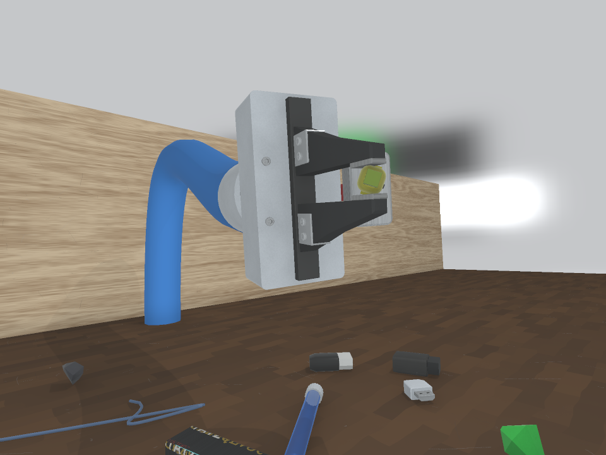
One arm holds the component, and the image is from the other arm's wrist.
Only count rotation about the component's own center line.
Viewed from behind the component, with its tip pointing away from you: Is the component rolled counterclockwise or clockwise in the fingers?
Counterclockwise
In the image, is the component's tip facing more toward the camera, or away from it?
Toward
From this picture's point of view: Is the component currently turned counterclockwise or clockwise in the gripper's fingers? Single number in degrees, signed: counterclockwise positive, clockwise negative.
-21
